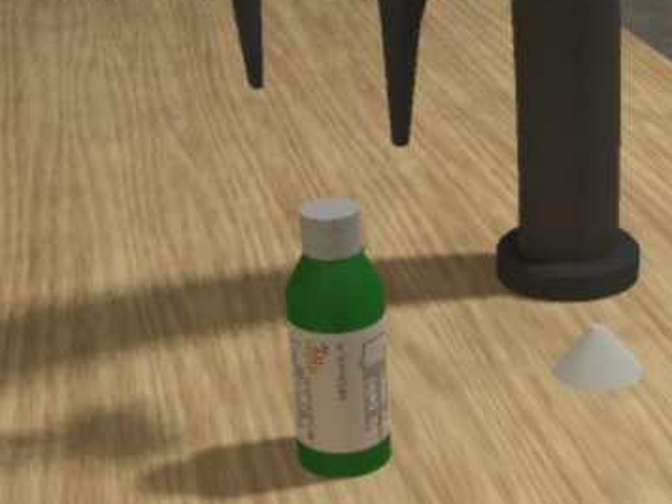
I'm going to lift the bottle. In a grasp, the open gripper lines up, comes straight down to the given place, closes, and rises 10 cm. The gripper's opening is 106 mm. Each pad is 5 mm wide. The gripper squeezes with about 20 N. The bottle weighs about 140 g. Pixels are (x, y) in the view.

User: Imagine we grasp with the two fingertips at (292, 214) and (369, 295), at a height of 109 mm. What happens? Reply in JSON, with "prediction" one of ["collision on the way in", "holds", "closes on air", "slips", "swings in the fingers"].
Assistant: {"prediction": "holds"}
